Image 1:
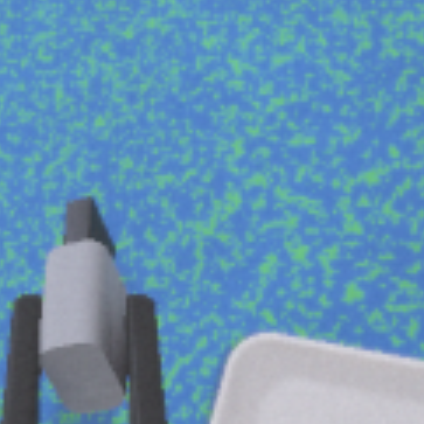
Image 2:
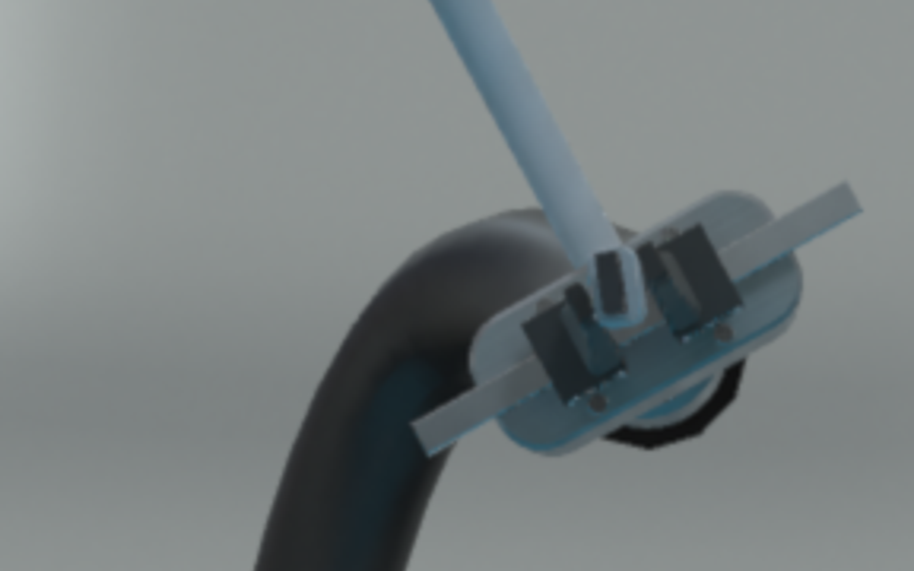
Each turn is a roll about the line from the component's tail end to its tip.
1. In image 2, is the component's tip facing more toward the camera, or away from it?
toward
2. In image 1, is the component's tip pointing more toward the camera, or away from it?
away
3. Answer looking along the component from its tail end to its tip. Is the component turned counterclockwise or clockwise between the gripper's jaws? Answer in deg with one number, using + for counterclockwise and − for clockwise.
20
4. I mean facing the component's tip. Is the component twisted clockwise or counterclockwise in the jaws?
clockwise
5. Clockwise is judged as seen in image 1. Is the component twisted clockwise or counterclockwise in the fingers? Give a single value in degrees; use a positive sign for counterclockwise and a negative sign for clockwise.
20
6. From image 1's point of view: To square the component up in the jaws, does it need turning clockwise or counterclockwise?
clockwise
